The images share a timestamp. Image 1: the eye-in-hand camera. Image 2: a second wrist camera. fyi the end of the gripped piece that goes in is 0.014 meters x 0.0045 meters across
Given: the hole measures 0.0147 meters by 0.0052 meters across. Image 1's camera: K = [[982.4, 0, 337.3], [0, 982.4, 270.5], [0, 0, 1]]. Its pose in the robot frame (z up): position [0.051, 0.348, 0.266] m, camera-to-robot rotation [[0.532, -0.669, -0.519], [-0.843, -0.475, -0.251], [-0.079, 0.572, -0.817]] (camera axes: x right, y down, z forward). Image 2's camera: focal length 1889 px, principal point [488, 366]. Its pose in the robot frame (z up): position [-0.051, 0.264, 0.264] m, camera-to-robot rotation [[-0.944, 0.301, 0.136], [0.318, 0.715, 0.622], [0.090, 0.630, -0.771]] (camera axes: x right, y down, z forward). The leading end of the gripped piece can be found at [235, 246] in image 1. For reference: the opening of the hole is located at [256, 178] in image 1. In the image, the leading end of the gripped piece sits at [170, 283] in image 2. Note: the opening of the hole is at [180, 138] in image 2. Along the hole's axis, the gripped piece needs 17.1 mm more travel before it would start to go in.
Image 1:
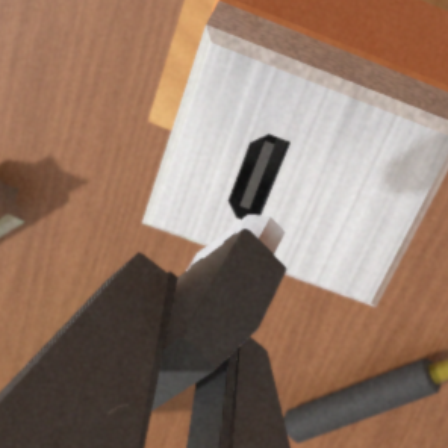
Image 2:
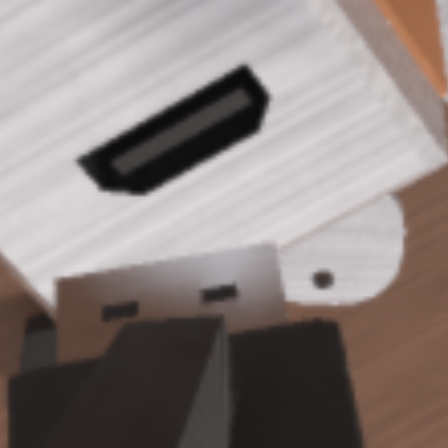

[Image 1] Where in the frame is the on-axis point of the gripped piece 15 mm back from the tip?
[194, 316]
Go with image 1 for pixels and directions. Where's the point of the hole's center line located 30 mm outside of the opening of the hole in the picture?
[217, 308]
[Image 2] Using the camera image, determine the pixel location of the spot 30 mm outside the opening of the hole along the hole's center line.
[162, 412]
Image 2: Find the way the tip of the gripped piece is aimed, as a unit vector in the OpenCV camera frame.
[-0.19, -0.70, 0.69]
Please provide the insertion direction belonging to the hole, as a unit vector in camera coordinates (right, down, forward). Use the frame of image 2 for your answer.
[-0.09, -0.63, 0.77]
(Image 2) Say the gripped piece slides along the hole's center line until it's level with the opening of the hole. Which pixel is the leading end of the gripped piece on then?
[180, 139]
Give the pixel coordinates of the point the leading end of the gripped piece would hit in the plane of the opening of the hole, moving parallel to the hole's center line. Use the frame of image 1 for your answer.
[255, 178]
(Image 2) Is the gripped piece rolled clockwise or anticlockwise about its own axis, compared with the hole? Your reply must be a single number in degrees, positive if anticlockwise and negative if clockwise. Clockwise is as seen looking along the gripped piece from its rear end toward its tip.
-26
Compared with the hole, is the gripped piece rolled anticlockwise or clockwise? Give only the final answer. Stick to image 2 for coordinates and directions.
clockwise
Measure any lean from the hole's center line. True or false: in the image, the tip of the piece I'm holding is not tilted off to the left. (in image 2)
False
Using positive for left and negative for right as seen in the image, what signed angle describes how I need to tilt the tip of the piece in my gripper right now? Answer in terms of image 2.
-7°
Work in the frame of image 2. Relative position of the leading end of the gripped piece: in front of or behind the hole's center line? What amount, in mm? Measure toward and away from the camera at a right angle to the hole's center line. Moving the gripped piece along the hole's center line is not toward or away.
0 mm
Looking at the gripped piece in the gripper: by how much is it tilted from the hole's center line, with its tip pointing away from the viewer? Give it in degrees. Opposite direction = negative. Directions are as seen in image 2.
-5
